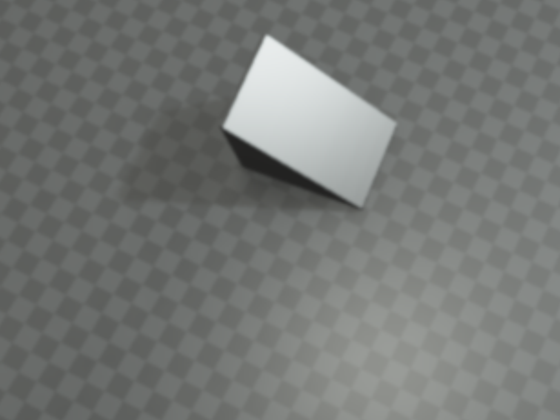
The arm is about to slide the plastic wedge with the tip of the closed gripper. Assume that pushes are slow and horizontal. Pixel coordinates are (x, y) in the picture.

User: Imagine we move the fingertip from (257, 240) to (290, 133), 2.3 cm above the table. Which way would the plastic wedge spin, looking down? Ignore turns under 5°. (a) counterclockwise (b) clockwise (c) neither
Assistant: c
